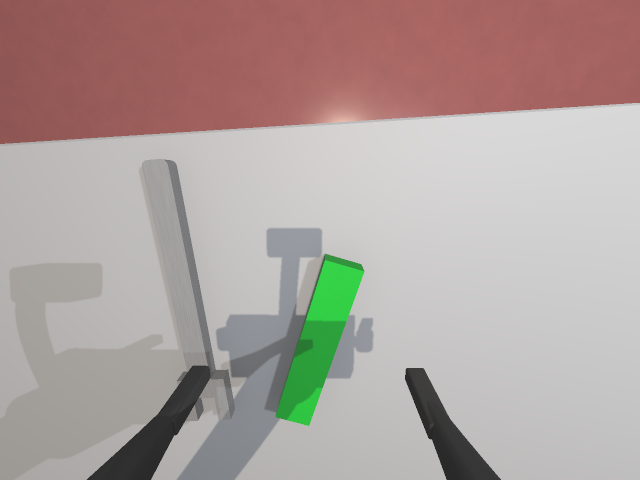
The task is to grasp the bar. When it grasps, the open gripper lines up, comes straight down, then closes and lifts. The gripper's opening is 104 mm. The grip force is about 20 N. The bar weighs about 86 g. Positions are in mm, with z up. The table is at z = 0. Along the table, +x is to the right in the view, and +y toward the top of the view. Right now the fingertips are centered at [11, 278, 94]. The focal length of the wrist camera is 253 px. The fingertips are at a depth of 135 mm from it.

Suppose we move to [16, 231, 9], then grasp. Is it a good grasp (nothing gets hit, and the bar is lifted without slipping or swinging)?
Yes

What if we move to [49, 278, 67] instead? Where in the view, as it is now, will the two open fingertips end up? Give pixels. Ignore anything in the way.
[288, 341] and [452, 342]

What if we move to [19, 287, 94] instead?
[223, 357] and [421, 359]

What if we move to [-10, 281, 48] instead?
[209, 320] and [354, 321]

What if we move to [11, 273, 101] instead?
[206, 389] and [408, 392]

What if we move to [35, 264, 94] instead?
[255, 393] and [446, 396]

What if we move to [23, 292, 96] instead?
[228, 350] and [431, 352]

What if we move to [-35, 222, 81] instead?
[156, 430] and [318, 432]

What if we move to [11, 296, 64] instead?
[228, 312] and [392, 313]
